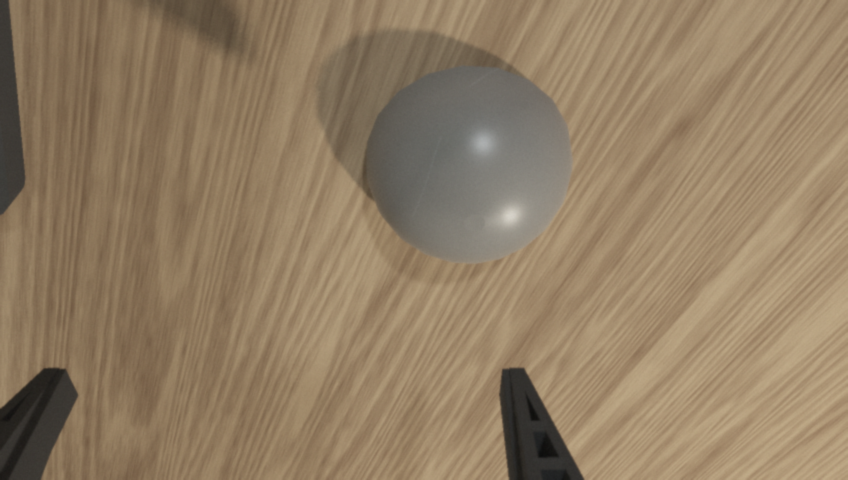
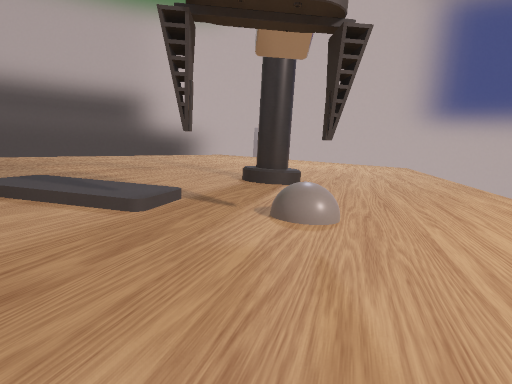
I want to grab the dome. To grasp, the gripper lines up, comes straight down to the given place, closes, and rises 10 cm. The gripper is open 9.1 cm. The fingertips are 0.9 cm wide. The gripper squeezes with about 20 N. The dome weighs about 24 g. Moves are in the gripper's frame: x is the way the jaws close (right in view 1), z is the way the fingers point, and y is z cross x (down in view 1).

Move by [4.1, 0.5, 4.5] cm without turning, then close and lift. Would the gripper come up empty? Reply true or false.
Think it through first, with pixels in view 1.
Open fingertips: [298, 262] and [635, 262]
Their height above the table: 1.3 cm
Way in: clear.
The fingers overlap it by 0.5 cm from their tips.
They meet a corner or a slope.
That's too steep for friction to hold.
Answer: true
